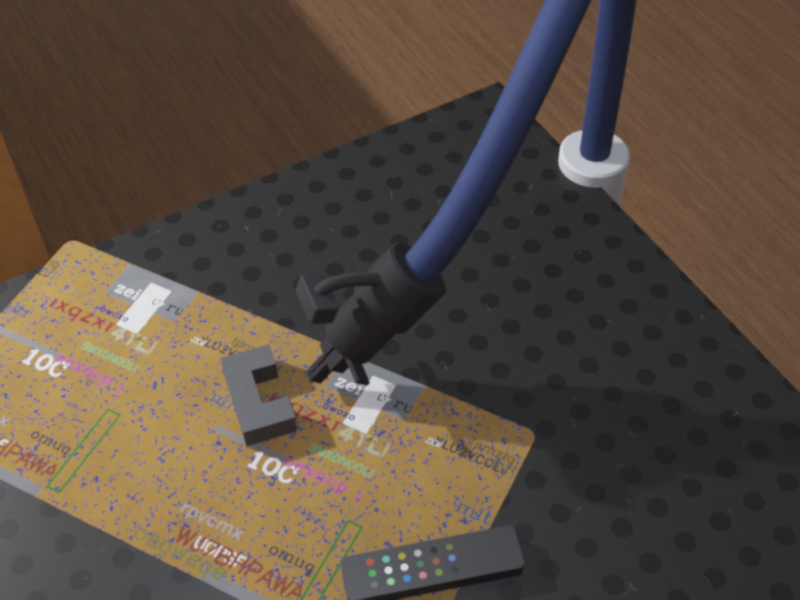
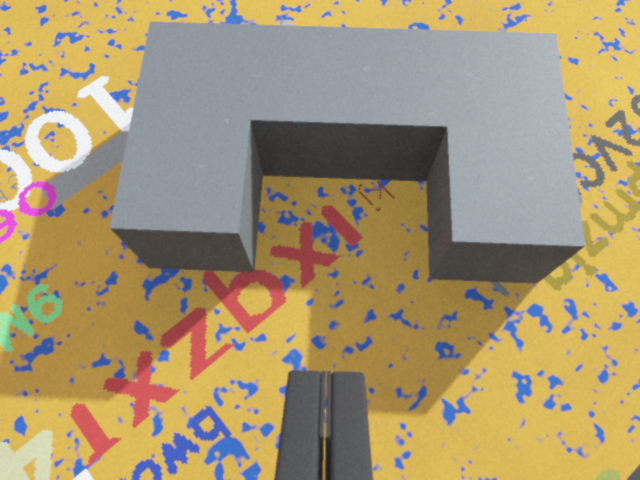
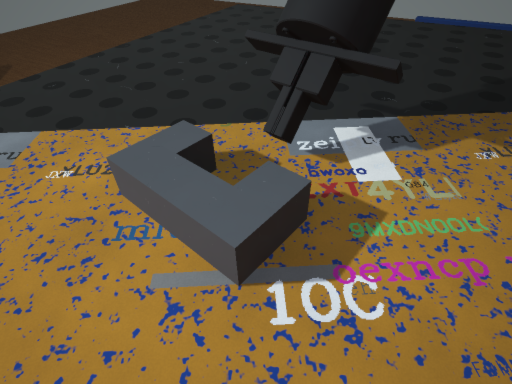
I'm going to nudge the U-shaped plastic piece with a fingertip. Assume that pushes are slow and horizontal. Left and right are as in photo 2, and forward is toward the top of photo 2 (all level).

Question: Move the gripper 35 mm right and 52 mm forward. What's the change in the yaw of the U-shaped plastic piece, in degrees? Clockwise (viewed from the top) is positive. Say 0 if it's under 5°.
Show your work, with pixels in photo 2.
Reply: The push goes from [325, 403] to [466, 179].
In photo 2, it goes mostly up.
The center of mass is at [346, 140]. Projected to the push's height, it's at [347, 129].
The push's line passes right of the center of mass.
Pushing up, right of the center of mass, turns it counterclockwise.
Answer: -21

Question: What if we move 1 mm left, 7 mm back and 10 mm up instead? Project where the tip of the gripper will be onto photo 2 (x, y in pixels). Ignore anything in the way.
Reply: [320, 435]

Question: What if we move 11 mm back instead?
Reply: [325, 458]
